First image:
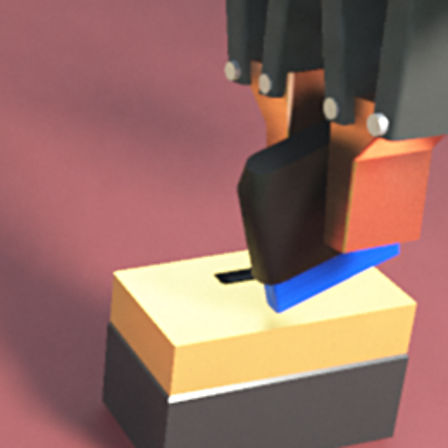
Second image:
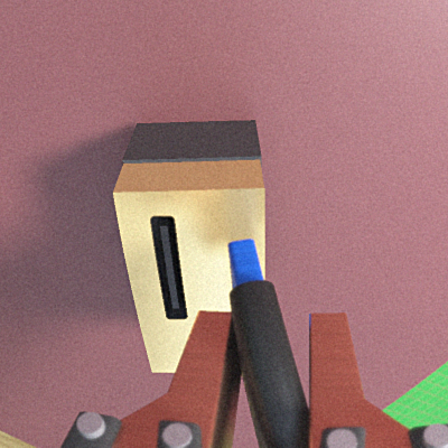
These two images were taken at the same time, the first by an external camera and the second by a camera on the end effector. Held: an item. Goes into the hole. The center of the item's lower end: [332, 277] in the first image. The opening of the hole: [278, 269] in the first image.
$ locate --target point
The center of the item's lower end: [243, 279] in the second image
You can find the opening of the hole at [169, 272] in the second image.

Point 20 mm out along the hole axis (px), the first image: [287, 200]
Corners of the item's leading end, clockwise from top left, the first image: [264, 301], [386, 240], [401, 253], [277, 316]
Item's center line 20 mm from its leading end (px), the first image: [325, 218]
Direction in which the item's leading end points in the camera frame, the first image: [0.29, 0.72, 0.63]
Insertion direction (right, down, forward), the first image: [0.01, 0.88, 0.47]
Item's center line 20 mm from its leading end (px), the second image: [261, 354]
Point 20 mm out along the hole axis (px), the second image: [164, 327]
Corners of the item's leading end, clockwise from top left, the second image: [226, 241], [254, 236], [256, 309], [234, 312]
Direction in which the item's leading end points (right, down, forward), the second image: [-0.26, -0.69, 0.68]
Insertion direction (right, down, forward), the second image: [-0.16, -0.42, 0.89]
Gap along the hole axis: 0.8 cm
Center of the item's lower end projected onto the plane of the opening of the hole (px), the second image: [241, 260]
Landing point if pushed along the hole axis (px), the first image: [328, 304]

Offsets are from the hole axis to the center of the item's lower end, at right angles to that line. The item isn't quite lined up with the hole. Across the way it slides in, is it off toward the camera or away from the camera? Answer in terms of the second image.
toward

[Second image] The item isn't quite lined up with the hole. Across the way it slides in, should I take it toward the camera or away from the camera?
away

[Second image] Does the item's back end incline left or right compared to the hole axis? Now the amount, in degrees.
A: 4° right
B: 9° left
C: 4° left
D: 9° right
D

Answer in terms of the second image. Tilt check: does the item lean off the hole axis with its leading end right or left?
Left

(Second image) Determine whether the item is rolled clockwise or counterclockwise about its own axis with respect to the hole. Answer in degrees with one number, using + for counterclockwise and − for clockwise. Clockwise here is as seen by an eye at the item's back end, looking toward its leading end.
+2

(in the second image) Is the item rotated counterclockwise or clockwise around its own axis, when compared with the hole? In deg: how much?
2° counterclockwise

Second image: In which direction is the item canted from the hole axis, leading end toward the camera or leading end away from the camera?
Toward

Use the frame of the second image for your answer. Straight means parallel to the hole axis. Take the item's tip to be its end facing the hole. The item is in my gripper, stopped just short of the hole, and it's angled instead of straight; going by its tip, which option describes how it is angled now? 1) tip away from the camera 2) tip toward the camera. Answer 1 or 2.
2
